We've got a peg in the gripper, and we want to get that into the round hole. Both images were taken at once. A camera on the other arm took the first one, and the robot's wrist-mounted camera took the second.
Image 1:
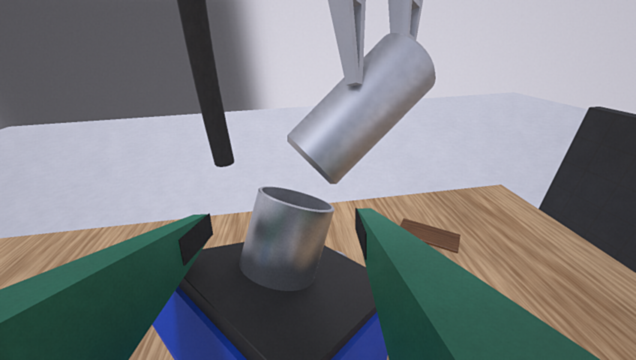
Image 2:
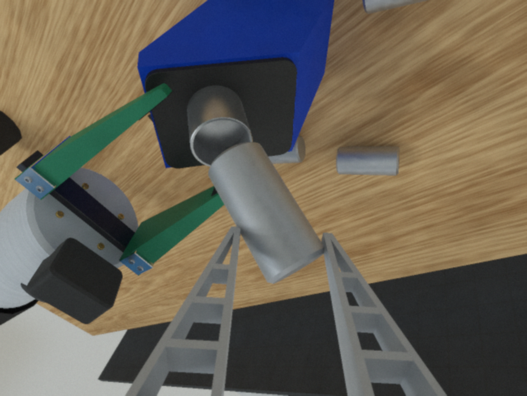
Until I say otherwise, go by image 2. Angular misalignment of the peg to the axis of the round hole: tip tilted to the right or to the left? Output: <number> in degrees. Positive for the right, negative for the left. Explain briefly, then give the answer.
Tip at [233, 158]
50 mm back along its center line: [282, 240]
If it were straight, that would be at [250, 233]
The difference has a component of 31.7 px to the right
At about 2.19 px/mm, that's 31.7 / 2.19 = 14.5 mm
Its tail end leans asin(14.5 / 50) = 17° that way, so its tip points to the left
Final answer: -17
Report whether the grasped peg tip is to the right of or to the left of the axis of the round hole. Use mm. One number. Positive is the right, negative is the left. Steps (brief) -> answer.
Tip at [233, 158], round hole at [222, 144]
Gap along the axis ≈ 16.1 mm
Pushed straight in, it lands at [229, 140]
Its miss has a component of 8.3 px to the right
Scale that way ≈ 1.8 px/mm
Offset = 8.3 / 1.8 = 4.6 mm
Final answer: 4.6
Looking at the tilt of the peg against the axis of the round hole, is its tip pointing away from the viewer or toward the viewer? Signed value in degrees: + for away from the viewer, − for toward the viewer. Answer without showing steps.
-24
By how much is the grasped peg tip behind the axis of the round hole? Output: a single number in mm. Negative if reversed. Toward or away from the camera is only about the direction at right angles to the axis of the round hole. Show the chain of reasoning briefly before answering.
Image 2: tip at [233, 158], round hole at [222, 144]
Image 1: tip at [308, 163], round hole at [297, 197]
Let g be the gap along the axis, d the offset away from image 2's camera, and s the offset to the right in image 2
s ≈ 4.6 mm
In image 2 it looks 8.3 mm out along the axis: 0.61 g + 0.79 d - 0.02 s = 8.3
In image 1 it looks 16.8 mm out along the axis: 0.98 g - 0.1 d + 0.16 s = 16.8
Solving: g = 16.2 mm, d = -1.9 mm
Final answer: -1.9
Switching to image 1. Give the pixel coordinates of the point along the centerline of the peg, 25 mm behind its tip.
[347, 124]
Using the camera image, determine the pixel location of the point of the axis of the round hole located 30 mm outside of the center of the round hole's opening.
[315, 132]
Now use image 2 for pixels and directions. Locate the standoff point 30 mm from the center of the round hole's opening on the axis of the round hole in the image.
[229, 181]
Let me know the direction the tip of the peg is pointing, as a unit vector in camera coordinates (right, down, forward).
[-0.49, -0.83, 0.28]
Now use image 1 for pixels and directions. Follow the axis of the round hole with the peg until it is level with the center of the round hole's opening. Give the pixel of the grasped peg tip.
[299, 196]
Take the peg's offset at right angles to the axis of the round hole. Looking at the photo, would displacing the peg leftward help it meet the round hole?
Yes
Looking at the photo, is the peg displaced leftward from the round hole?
No
